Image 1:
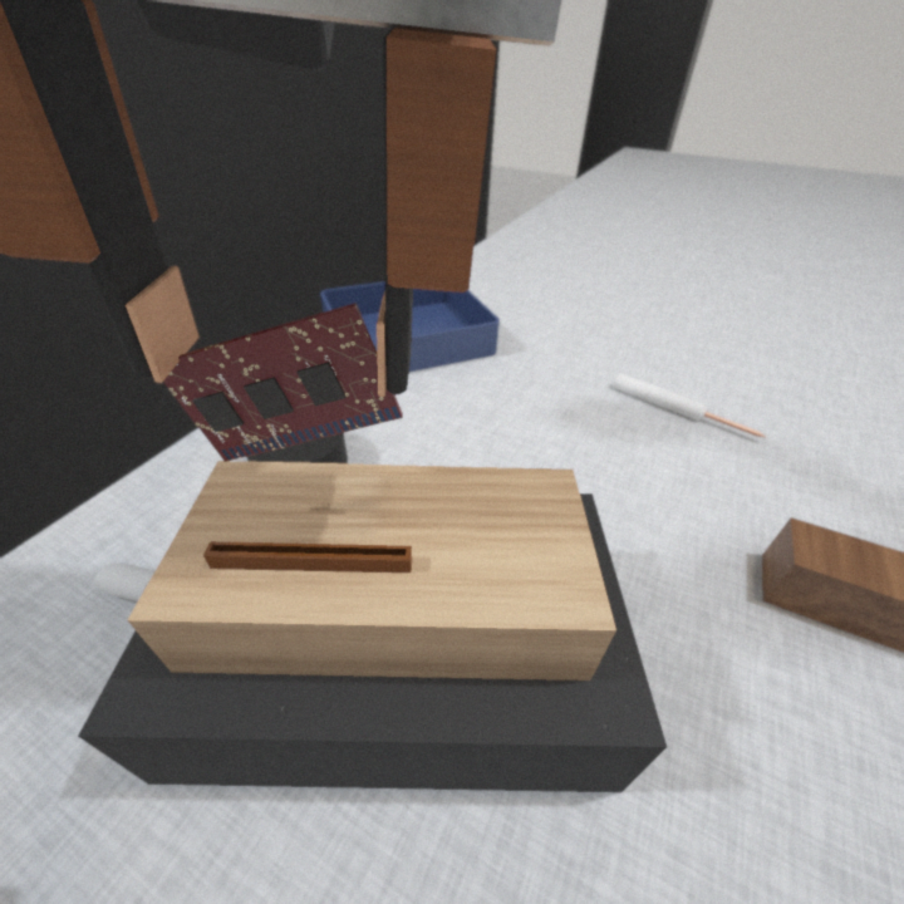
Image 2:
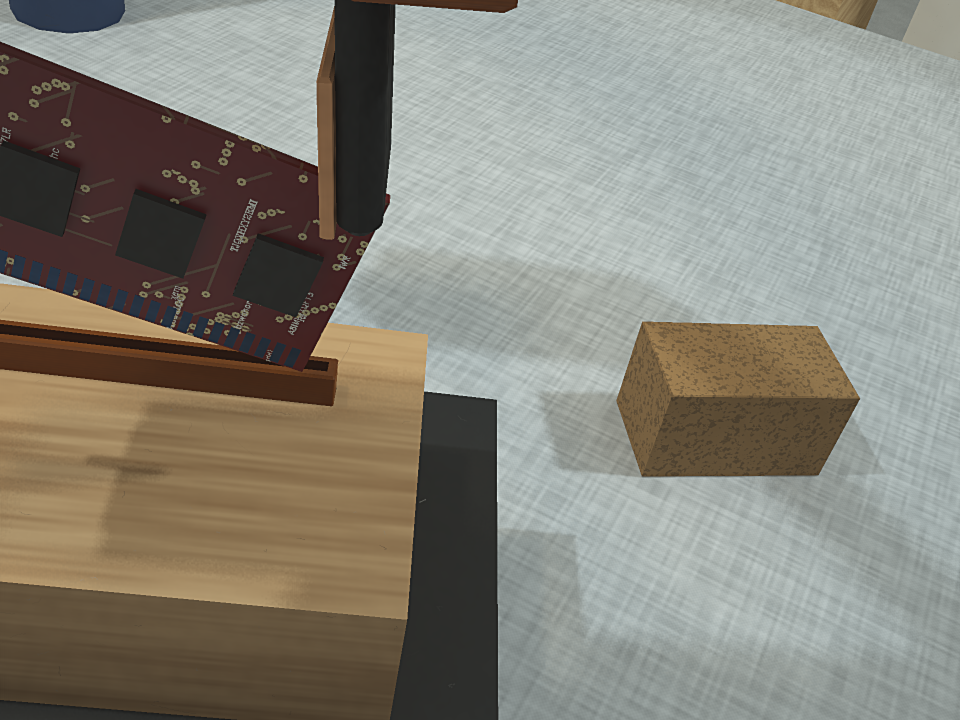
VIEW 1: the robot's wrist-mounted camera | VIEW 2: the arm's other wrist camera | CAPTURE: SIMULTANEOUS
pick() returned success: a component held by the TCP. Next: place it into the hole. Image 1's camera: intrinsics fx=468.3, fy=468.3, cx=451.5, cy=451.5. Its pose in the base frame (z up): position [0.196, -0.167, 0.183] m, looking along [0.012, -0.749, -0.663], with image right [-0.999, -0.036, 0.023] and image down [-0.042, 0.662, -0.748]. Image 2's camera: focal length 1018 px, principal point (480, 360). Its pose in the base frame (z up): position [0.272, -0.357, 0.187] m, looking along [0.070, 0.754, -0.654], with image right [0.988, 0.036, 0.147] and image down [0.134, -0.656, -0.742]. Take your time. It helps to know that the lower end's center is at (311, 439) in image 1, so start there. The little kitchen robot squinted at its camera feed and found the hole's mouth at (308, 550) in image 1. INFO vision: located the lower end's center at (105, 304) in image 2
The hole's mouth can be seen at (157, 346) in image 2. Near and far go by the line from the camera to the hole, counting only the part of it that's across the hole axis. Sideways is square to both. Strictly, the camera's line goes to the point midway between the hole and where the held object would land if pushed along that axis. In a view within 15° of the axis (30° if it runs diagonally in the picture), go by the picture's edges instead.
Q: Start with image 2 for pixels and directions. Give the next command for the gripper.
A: Swing the component's back end 15.6° left and 8.7° farther from the camera, pivoting on its lower end. Move the component 6 mm right and 17 mm farther from the camera. Then push it straight in.
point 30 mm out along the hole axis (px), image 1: (284, 468)
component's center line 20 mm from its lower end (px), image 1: (273, 374)
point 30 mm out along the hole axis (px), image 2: (144, 177)
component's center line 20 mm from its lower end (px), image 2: (142, 183)
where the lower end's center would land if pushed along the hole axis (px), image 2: (120, 433)
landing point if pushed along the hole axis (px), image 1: (325, 498)
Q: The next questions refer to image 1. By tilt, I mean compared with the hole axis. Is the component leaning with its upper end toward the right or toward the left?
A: Its upper end is leaning toward the left.
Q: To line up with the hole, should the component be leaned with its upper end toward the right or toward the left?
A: Its upper end should be leaned toward the right.
